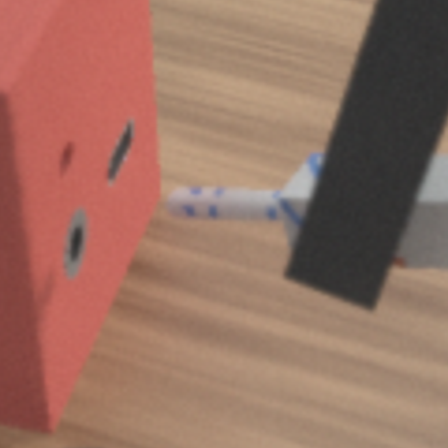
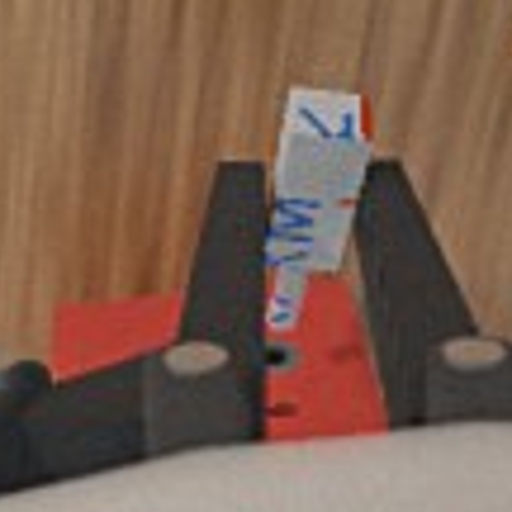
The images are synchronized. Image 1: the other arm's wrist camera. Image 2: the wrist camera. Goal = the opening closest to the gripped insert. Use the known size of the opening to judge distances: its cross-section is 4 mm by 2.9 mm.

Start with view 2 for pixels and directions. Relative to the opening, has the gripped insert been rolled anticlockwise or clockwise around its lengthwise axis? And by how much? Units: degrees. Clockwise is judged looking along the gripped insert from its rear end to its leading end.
Unclear from this view: somewhere between 32° clockwise and 6° anticlockwise. A closer look or another angle would help.

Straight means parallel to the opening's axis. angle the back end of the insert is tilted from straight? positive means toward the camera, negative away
+14°

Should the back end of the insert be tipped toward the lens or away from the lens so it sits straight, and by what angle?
Away from the lens, 14°

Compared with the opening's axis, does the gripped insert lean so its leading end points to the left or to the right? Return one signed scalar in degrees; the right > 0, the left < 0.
-10

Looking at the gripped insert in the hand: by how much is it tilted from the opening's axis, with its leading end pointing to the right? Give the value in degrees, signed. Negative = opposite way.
-10

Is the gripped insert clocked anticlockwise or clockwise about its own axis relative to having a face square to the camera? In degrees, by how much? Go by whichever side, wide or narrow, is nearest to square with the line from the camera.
Unclear from this view: probably between 11° clockwise and 48° anticlockwise. I'd look again from closer, or from another side.

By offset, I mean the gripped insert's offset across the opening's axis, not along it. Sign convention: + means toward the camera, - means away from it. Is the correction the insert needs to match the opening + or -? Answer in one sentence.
The correction is +.

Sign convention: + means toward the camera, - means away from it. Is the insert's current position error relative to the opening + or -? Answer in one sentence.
The error is -.

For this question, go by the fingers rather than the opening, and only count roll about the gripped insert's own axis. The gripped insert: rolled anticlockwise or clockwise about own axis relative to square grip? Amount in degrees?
Can't tell exactly from this view: somewhere between 11° clockwise and 28° anticlockwise. A closer look or another angle would help.

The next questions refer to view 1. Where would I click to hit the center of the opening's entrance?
(66, 160)

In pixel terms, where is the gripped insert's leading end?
(173, 203)

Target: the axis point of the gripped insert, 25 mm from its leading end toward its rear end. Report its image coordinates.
(405, 210)

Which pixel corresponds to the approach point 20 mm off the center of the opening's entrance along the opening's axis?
(261, 190)

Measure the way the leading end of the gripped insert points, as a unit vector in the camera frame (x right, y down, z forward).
[-0.87, -0.10, 0.48]

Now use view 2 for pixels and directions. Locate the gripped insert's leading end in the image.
(280, 323)

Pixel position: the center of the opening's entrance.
(284, 409)

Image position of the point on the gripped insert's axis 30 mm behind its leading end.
(323, 146)

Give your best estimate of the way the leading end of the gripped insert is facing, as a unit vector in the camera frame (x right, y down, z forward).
[-0.13, 0.70, 0.70]

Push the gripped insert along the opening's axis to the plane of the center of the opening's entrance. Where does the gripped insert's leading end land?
(282, 393)

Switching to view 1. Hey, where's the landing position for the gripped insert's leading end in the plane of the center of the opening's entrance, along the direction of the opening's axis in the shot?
(68, 186)
